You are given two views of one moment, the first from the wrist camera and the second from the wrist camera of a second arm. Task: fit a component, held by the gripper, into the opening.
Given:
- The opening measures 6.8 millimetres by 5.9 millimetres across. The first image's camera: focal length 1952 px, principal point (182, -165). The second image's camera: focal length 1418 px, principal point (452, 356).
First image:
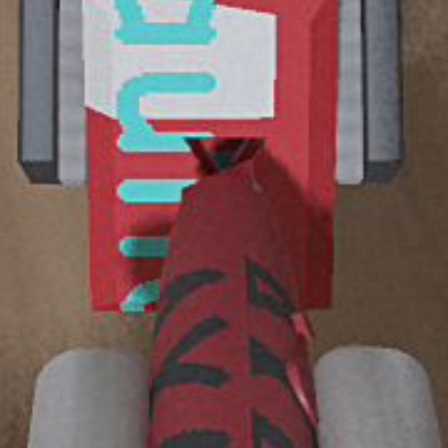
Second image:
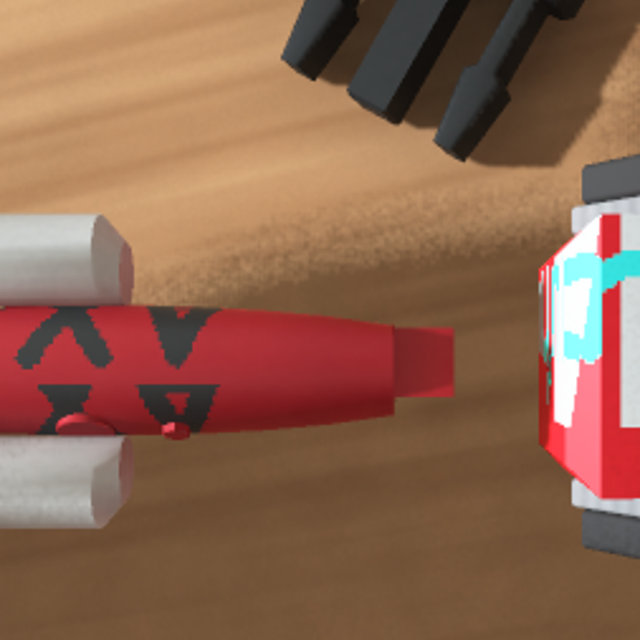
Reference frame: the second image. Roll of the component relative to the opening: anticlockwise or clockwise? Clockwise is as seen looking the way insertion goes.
Anticlockwise

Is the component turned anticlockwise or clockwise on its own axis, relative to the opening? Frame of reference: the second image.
Anticlockwise

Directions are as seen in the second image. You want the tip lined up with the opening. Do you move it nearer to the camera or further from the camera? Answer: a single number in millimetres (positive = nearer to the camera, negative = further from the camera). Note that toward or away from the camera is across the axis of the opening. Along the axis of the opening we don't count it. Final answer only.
-1.8

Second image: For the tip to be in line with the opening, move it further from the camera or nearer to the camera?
Further

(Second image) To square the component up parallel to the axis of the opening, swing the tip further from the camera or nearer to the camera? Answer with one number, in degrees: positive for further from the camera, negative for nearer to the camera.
0.0

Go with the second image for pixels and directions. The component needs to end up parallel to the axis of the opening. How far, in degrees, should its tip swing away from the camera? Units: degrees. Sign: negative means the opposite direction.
0.0
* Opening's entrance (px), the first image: (224, 160)
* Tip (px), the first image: (226, 190)
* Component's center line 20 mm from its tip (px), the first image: (230, 334)
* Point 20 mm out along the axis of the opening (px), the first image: (227, 291)
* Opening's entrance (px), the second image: (550, 369)
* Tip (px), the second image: (454, 370)
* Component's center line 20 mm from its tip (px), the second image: (213, 370)
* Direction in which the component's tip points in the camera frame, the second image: [1.00, 0.00, 0.01]
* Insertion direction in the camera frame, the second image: [1.00, 0.00, 0.01]
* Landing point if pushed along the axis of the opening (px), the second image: (552, 370)
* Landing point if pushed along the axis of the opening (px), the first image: (225, 141)

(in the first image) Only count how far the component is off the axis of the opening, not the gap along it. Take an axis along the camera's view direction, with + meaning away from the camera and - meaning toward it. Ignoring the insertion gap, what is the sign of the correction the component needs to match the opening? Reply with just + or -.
+

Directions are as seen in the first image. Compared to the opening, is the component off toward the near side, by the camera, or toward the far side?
Toward the near side, 1.8 mm.
